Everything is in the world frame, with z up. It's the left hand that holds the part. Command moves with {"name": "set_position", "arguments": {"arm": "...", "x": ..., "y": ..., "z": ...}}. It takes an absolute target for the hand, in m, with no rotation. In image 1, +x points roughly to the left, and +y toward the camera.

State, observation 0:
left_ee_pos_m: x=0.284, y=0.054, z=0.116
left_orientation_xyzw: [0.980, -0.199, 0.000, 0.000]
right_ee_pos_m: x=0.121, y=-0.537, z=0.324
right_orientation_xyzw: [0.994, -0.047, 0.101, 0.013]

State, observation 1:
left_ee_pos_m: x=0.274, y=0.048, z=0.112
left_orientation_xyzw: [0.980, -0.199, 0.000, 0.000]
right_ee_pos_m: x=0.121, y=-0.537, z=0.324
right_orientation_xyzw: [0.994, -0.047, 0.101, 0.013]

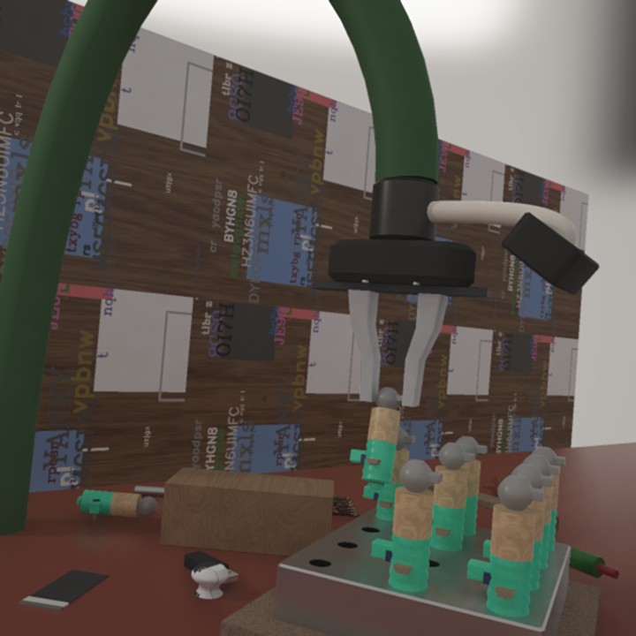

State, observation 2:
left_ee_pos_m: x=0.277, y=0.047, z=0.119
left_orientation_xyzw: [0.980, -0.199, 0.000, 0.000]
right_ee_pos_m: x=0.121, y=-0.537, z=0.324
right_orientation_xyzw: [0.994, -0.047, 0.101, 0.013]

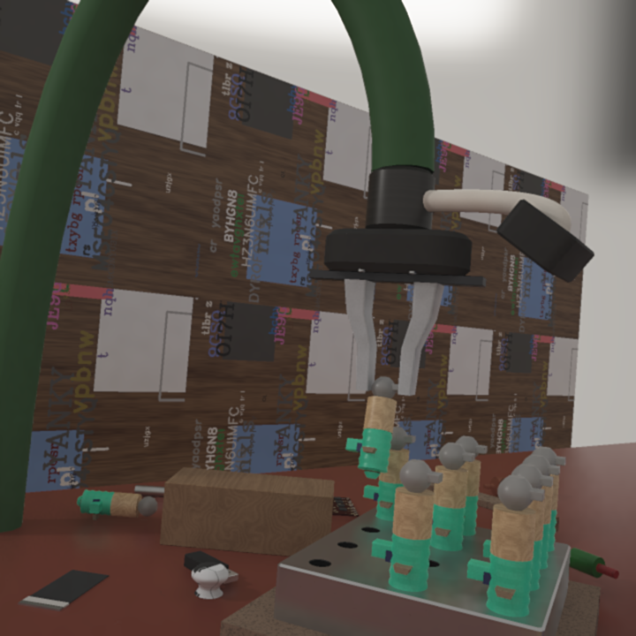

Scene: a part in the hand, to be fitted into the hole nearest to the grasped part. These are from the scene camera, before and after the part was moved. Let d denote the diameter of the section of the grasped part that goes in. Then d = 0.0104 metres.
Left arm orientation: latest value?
[0.980, -0.199, 0.000, 0.000]

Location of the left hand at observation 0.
x=0.284, y=0.054, z=0.116
